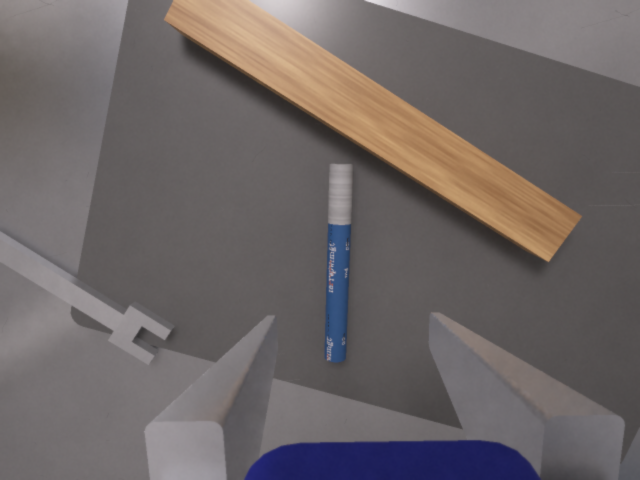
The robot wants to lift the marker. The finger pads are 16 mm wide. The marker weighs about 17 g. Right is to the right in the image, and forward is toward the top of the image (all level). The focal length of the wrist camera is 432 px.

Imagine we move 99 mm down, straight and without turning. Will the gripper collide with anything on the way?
No.

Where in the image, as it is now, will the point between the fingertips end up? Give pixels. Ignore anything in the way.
(342, 267)

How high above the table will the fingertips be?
40 mm
